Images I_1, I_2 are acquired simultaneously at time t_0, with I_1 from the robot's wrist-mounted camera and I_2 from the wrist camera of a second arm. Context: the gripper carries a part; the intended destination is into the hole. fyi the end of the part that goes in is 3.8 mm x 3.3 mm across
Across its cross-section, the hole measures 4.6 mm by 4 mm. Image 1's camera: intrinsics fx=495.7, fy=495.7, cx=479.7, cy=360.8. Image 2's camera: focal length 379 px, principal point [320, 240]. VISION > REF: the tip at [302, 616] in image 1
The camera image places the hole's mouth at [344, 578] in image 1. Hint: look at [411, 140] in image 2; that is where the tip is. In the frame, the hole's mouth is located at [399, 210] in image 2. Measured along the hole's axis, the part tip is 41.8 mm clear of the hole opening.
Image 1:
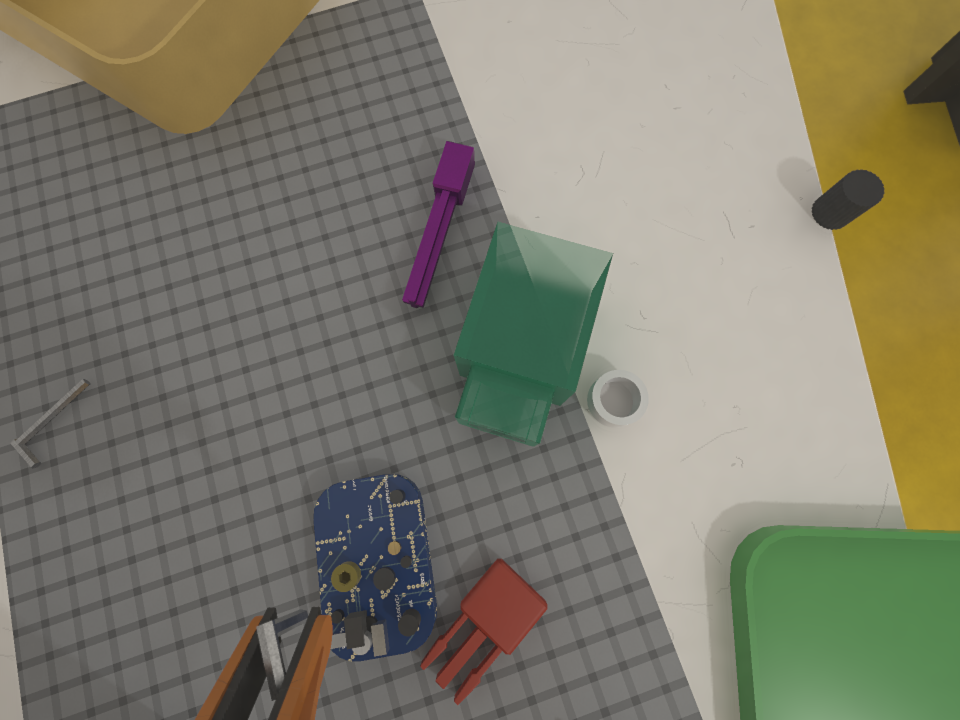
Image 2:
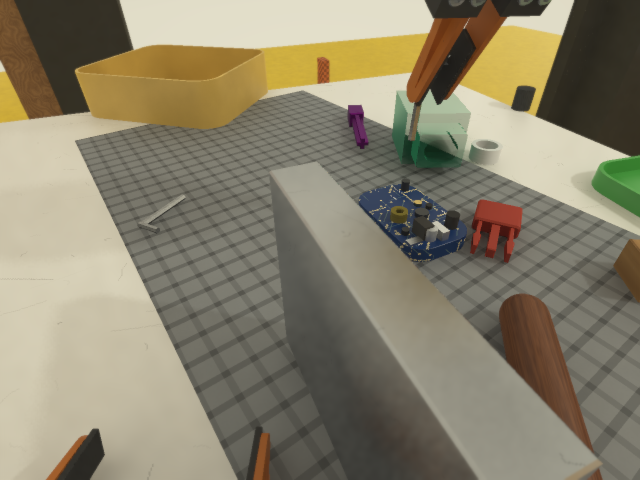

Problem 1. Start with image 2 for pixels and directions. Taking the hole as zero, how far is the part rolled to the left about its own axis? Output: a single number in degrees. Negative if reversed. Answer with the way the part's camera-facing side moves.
-11

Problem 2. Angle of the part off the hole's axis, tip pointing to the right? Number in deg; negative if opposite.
-2

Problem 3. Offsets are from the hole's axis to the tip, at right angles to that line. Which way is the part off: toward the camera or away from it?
Toward the camera, 1.4 mm.

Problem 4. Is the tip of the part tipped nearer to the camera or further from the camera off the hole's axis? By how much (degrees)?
Nearer, 13°

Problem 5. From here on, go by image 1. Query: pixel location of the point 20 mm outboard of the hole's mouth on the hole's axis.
[326, 591]

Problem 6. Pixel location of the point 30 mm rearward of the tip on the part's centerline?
[274, 628]

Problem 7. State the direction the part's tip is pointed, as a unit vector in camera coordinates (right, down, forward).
[-0.12, 0.38, 0.92]

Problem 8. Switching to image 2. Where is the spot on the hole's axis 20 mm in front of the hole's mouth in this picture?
[403, 178]

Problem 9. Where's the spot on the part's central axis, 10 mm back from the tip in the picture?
[415, 119]

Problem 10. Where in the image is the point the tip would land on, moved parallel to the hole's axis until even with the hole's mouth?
[401, 212]

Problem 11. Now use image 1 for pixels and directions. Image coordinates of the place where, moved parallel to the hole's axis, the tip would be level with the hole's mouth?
[344, 583]

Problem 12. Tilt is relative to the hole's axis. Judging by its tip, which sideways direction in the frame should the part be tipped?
Right

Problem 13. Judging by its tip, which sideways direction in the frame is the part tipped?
Left

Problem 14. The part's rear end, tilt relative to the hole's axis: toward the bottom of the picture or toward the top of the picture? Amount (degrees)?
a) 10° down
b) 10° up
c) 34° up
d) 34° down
b

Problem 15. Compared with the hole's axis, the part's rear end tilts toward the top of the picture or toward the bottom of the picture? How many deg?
Up, 10°
